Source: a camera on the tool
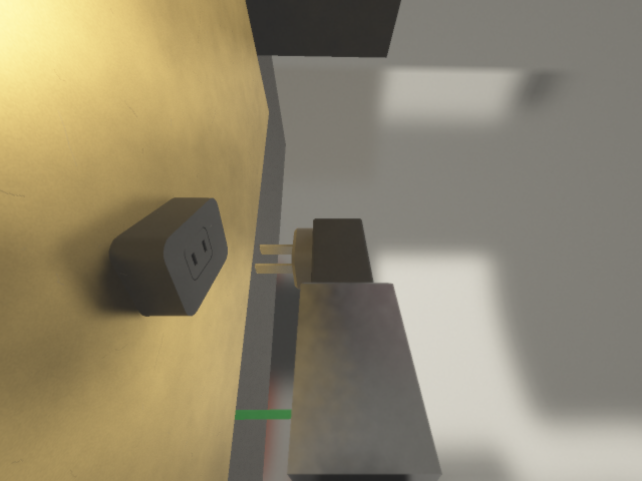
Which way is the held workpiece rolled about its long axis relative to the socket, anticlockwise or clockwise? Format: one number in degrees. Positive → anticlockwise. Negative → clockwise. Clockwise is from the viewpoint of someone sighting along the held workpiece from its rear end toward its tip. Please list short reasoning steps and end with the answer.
Across its tip, its midline runs from [255, 269] to [260, 248]
Matched to the socket, that would run from [254, 267] to [261, 250]
So it's rolled about 14° anticlockwise
=> 14
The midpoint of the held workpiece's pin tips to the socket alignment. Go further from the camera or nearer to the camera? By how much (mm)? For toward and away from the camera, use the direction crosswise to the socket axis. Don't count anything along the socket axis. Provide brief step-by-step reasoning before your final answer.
Tip at [258, 258], socket at [199, 252]
Gap along the axis ≈ 33.6 mm
Pushed straight in, it lands at [192, 258]
Its miss has a component of 7.6 px nearer to the camera
Scale that way ≈ 0.98 px/mm
Offset = 7.6 / 0.98 = 7.8 mm
=> Further, 7.8 mm
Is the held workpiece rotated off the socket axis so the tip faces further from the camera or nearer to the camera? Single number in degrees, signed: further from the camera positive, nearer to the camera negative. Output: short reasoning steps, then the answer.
If it were straight, the held workpiece would be seen about 76° from end-on
It's seen about 75° from end-on
Its rear end leans 76 - 75 = 1° nearer to the camera, so its tip points further from the camera
=> 1
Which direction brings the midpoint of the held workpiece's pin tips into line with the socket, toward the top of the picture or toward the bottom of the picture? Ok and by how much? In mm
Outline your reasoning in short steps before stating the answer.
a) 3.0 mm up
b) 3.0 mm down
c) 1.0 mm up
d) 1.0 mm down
Tip at [258, 258], socket at [199, 252]
Gap along the axis ≈ 33.6 mm
Pushed straight in, it lands at [192, 258]
Its miss has a component of 5.7 px toward the bottom of the picture
Scale that way ≈ 1.9 px/mm
Offset = 5.7 / 1.9 = 3.0 mm
=> a
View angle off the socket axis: 64 deg
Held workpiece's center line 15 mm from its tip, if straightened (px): [287, 258]
